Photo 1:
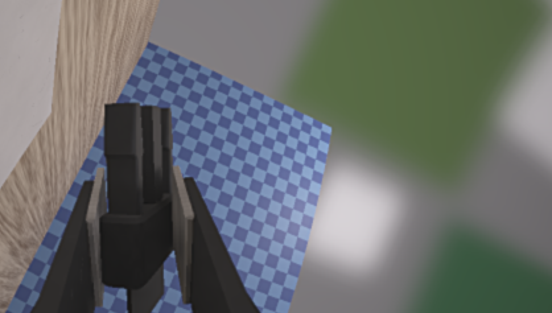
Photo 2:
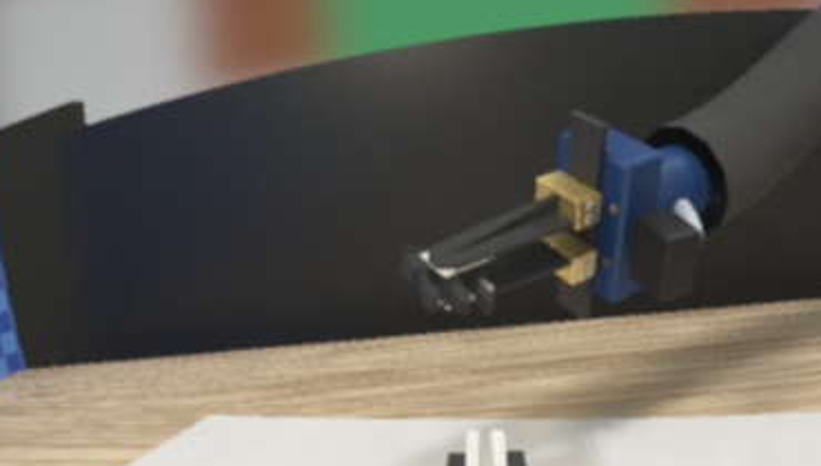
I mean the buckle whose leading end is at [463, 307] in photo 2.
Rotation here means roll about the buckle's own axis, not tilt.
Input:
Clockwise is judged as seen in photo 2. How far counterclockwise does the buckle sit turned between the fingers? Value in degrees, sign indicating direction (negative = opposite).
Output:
-18.5
